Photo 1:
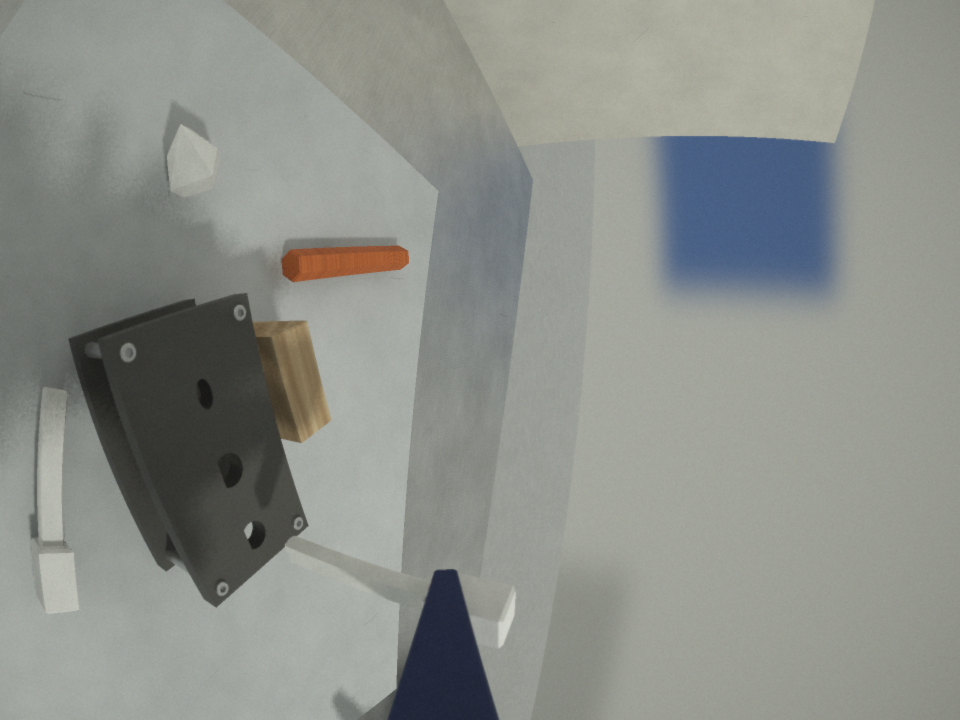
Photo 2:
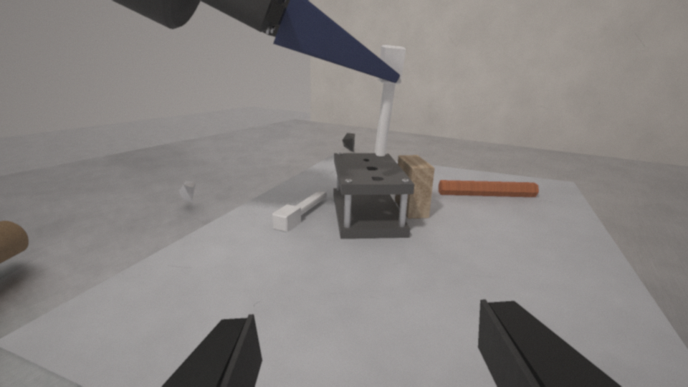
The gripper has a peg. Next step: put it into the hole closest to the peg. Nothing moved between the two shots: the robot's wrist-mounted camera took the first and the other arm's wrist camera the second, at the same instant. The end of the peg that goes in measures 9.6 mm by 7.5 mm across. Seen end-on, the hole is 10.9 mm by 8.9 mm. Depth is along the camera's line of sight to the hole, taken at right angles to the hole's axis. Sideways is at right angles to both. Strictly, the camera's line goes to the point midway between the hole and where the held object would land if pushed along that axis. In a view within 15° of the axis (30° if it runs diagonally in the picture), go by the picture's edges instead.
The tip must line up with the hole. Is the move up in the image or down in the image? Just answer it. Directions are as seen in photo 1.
down
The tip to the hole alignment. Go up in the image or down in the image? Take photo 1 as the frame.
down
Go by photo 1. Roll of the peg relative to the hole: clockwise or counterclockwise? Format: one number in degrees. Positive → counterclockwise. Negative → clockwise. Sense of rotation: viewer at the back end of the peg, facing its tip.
1
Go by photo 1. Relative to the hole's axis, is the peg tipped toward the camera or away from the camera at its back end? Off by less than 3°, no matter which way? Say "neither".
away
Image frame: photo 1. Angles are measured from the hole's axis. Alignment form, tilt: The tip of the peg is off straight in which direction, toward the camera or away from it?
The tip is off straight by 6° toward the camera.
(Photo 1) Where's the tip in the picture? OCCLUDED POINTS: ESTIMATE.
(291, 548)
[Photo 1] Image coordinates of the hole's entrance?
(254, 535)
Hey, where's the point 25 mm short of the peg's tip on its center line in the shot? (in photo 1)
(353, 572)
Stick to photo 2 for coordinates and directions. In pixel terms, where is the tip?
(379, 154)
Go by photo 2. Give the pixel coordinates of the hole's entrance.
(376, 178)
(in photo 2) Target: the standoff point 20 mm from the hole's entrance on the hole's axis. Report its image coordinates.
(378, 152)
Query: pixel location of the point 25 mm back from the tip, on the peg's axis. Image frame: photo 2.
(383, 120)
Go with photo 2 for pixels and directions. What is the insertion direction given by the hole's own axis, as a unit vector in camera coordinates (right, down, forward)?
[-0.02, 0.94, 0.34]
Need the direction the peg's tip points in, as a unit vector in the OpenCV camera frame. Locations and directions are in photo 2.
[-0.09, 0.91, 0.42]
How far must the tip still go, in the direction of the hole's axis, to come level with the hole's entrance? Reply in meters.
0.0189 m
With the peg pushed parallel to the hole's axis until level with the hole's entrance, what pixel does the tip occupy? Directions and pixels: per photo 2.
(377, 178)
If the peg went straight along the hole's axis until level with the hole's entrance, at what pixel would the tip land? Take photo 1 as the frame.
(256, 533)
